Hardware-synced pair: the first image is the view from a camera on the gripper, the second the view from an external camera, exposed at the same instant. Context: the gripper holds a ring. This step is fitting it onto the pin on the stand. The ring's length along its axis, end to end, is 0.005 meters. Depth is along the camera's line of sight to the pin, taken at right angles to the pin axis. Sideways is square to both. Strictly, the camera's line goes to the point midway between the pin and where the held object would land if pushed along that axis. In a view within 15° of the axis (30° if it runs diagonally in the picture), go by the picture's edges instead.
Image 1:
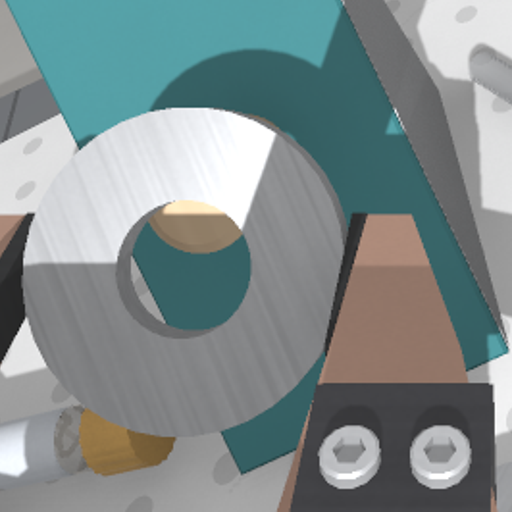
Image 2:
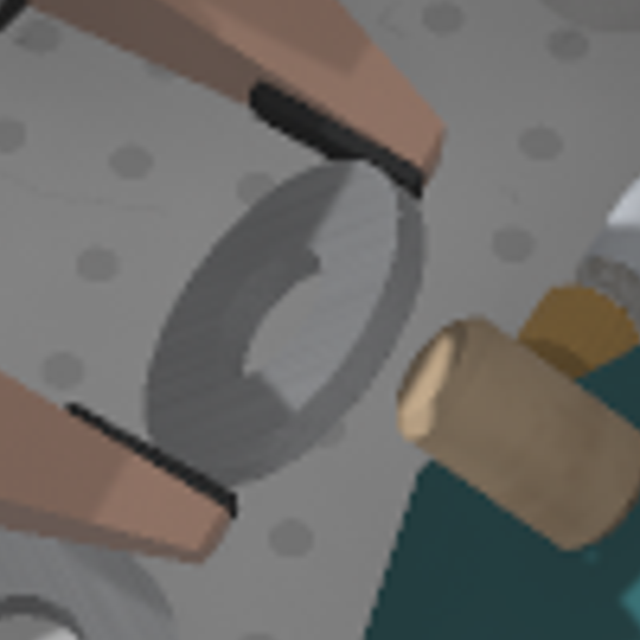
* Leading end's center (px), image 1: (196, 263)
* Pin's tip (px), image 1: (194, 201)
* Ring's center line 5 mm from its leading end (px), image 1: (183, 268)
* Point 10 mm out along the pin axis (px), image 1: (172, 220)
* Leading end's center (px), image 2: (297, 334)
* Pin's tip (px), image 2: (431, 368)
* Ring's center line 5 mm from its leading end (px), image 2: (268, 312)
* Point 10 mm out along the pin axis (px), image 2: (368, 323)
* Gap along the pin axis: 15.5 mm
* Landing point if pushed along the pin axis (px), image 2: (394, 403)
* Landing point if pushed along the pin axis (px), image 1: (228, 230)
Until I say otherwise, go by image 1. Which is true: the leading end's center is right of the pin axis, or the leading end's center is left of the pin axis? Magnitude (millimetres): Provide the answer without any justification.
5.1 mm right
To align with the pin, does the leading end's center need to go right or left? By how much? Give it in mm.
5.1 mm left
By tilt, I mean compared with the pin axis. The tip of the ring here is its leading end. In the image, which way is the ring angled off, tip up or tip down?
Tip down
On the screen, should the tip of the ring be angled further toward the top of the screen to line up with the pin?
Yes
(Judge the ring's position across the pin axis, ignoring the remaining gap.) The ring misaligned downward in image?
Yes
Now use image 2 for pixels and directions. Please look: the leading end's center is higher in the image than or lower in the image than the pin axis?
Lower
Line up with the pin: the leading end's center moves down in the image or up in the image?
Up
